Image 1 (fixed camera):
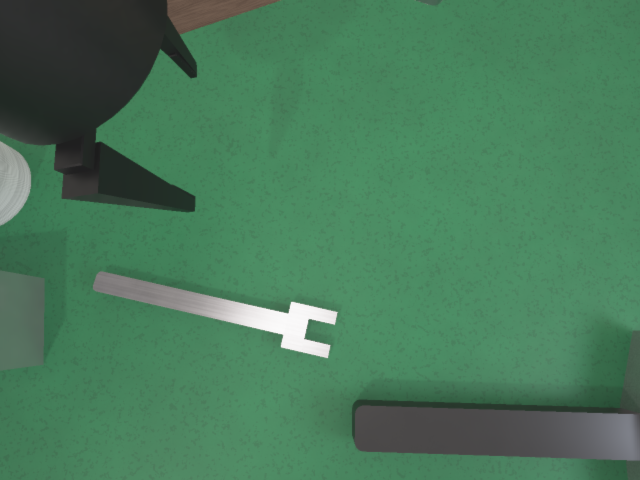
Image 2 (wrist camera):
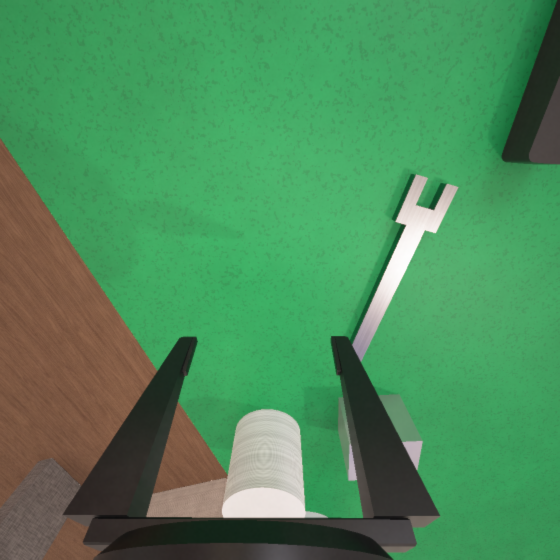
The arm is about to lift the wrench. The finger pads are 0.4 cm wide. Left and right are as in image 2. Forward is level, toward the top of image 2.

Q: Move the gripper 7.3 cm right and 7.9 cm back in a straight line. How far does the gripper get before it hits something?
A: All the way
